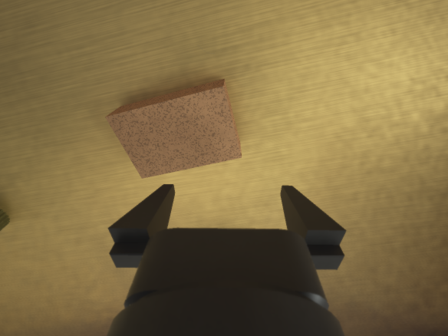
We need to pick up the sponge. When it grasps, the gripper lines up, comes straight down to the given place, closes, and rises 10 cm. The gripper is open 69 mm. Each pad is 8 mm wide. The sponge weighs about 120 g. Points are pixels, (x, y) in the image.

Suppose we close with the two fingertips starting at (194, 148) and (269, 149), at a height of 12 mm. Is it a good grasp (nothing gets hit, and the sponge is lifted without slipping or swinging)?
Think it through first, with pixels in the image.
Way in: a finger hits the sponge at (192, 159).
Answer: No.
